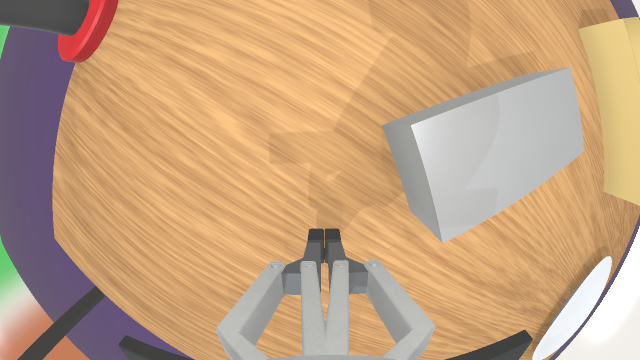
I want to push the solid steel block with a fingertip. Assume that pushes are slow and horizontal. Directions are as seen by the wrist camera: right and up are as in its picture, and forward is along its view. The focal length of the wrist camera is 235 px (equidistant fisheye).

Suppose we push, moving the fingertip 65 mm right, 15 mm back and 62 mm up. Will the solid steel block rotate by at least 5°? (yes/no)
yes

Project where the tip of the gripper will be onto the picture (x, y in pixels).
[433, 138]
